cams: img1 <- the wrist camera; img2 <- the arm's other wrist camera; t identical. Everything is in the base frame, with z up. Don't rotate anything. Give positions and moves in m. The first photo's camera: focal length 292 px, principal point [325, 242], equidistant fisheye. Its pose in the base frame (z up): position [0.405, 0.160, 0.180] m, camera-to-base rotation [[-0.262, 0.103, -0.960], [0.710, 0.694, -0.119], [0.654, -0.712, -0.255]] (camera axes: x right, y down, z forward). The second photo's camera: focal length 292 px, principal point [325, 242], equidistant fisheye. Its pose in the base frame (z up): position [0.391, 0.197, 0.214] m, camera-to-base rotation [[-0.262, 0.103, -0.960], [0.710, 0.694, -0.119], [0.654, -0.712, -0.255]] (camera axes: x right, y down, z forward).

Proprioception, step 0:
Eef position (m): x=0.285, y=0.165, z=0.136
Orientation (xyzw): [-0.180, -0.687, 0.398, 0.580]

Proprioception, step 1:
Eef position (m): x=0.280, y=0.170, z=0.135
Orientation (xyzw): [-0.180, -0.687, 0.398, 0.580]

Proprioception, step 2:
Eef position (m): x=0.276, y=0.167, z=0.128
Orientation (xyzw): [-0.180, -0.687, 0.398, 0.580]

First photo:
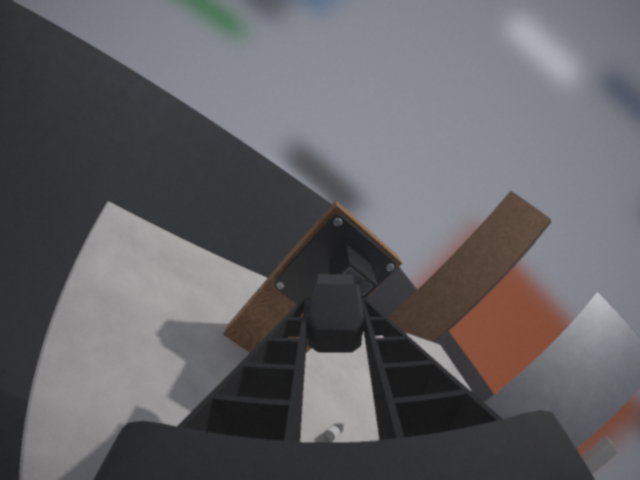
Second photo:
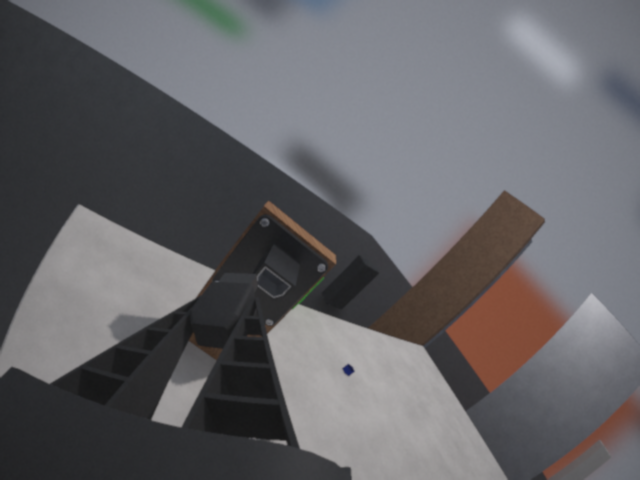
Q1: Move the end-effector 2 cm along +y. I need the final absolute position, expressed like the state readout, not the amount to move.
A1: x=0.276, y=0.187, z=0.128
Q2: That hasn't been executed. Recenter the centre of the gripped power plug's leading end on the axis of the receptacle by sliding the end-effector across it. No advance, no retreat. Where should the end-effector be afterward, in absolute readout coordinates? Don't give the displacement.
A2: x=0.270, y=0.183, z=0.128
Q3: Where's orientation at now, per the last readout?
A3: [-0.180, -0.687, 0.398, 0.580]
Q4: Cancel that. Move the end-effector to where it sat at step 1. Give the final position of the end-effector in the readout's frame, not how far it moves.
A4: x=0.280, y=0.170, z=0.135
